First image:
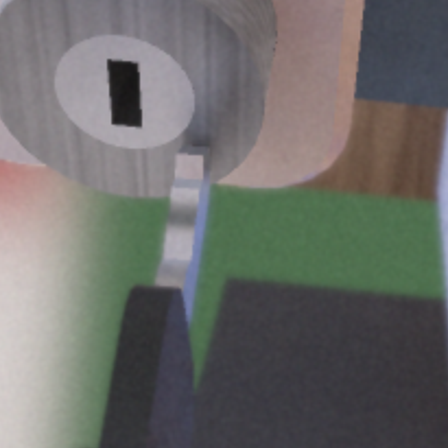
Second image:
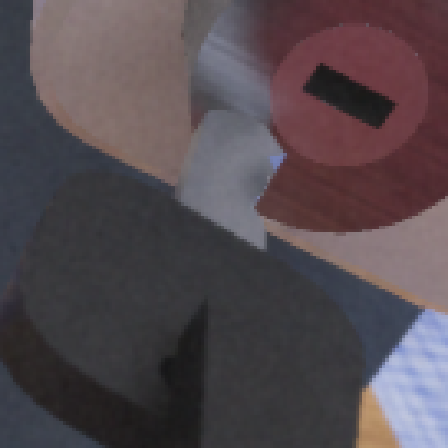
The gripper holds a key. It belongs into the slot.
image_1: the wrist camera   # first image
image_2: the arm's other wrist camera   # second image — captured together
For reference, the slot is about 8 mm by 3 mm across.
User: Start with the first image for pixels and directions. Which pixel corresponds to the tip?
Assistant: (196, 153)

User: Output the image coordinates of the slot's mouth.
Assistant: (125, 94)

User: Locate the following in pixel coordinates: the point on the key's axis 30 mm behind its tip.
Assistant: (154, 421)

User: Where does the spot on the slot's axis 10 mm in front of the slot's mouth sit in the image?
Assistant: (106, 161)

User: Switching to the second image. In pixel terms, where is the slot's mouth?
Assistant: (349, 96)

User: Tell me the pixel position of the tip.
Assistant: (244, 130)

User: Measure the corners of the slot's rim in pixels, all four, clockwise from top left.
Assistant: (320, 62), (398, 102), (378, 130), (300, 89)

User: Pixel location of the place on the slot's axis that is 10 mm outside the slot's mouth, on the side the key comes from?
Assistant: (364, 160)

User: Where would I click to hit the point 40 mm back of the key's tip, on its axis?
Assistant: (172, 397)

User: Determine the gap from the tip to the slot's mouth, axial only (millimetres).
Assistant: 0 mm

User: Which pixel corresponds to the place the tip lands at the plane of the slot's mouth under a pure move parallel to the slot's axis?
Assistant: (244, 127)

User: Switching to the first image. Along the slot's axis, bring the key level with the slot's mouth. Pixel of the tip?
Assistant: (197, 150)

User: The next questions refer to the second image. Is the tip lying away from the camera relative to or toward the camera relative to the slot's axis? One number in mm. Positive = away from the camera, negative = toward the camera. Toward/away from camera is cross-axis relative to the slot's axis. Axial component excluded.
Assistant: 1

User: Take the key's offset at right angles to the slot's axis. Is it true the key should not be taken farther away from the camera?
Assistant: Yes

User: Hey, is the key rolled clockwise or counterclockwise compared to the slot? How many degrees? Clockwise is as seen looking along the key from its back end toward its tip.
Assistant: Counterclockwise, 2°

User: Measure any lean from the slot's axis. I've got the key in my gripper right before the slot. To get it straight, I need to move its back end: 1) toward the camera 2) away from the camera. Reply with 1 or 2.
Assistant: 2

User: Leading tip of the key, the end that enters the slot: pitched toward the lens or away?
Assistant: Away

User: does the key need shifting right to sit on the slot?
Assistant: yes

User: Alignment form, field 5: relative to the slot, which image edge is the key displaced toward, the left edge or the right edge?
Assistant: Left edge

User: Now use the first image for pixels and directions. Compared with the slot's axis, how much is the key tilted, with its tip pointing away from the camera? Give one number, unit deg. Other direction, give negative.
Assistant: -12

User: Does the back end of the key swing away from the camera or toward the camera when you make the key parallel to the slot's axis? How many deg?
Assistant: Toward, 12°
